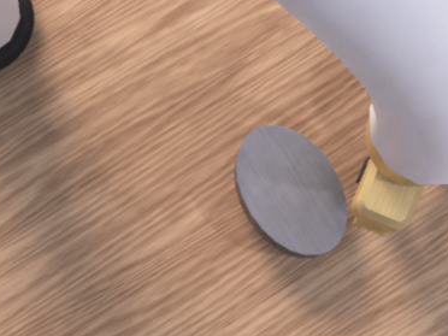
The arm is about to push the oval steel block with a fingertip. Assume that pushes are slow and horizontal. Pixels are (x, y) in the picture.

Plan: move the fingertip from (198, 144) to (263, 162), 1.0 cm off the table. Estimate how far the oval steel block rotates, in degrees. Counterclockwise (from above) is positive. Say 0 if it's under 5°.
-12
